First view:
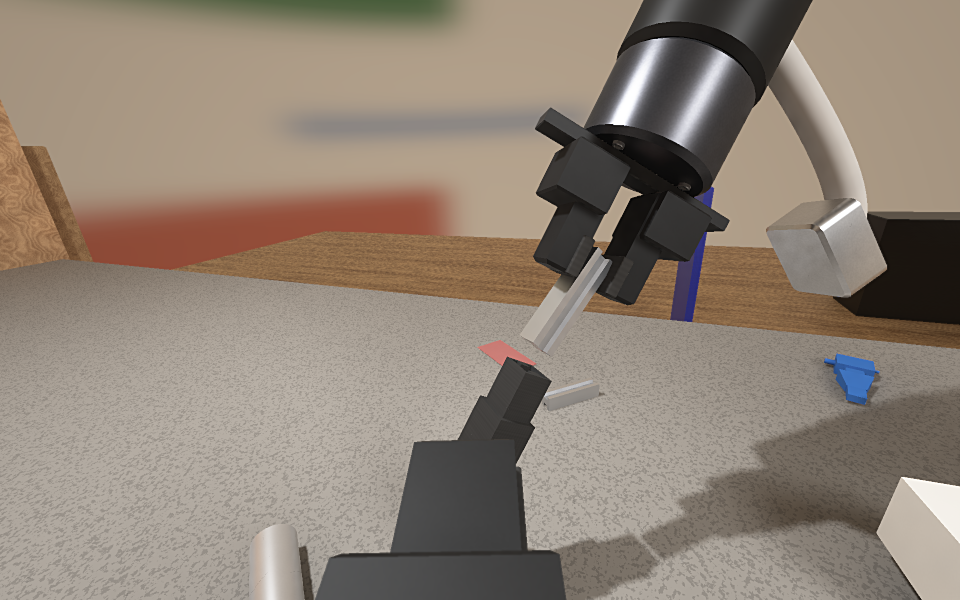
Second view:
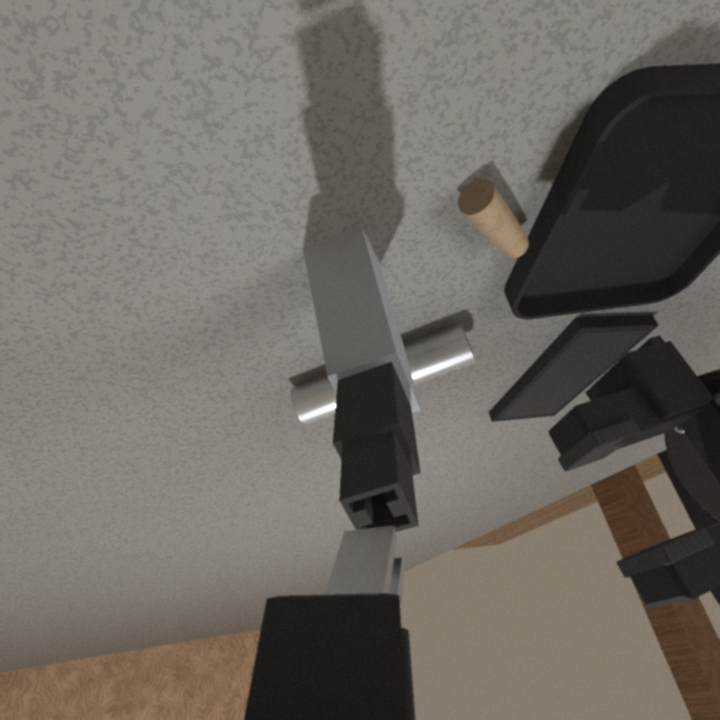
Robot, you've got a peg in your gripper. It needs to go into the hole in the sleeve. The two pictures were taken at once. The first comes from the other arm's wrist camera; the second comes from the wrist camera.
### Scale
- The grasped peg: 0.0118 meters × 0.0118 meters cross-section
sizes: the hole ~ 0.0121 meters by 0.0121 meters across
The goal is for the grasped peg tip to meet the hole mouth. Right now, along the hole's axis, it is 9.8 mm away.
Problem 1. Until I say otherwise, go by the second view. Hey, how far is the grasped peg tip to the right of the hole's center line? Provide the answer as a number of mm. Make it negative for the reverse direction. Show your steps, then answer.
Tip at (374, 550), hole at (379, 513)
Gap along the axis ≈ 9.8 mm
Pushed straight in, it lands at (373, 518)
Its miss has a component of 5.8 px to the left
Scale that way ≈ 4.04 px/mm
Offset = 5.8 / 4.04 = 1.4 mm
=> -1.4
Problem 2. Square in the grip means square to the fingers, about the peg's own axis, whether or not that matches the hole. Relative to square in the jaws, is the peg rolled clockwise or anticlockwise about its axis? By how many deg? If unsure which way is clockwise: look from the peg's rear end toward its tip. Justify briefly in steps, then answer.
Across its tip, its midline runs from (350, 552) to (399, 547)
Square in the fingers, that would run from (349, 547) to (400, 552)
So it's rolled about 13° anticlockwise
=> 13° anticlockwise
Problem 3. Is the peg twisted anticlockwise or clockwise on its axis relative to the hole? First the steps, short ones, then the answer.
Across its tip, its midline runs from (350, 552) to (399, 547)
Matched to the hole, that would run from (351, 555) to (398, 544)
So it's rolled about 8° clockwise
=> Clockwise
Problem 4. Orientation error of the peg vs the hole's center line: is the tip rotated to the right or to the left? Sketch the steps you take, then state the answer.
Tip at (374, 550)
10 mm back along its center line: (368, 580)
If it were straight, that would be at (375, 587)
The difference has a component of 6.9 px to the left
At about 4.65 px/mm, that's 6.9 / 4.65 = 1.5 mm
Its rear end leans asin(1.5 / 10) = 9° that way, so its tip points to the right
=> Right
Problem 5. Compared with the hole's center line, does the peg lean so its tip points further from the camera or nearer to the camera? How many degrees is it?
11° further
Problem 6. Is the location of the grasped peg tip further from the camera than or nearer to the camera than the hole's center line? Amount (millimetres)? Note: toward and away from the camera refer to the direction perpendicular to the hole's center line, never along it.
1.7 mm further
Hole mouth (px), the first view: (529, 368)
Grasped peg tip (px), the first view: (535, 345)
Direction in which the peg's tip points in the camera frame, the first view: [-0.58, 0.81, -0.11]
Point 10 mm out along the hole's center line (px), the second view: (380, 545)
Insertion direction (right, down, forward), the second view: [0.00, -0.49, 0.87]
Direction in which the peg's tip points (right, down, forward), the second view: [0.15, -0.31, 0.94]
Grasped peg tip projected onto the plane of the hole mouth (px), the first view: (524, 366)
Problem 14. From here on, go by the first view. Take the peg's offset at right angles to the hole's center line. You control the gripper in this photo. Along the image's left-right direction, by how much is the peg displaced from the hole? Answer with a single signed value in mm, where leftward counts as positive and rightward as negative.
+2.1 mm
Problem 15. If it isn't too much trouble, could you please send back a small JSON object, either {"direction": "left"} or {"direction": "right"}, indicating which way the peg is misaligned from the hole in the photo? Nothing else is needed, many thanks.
{"direction": "left"}
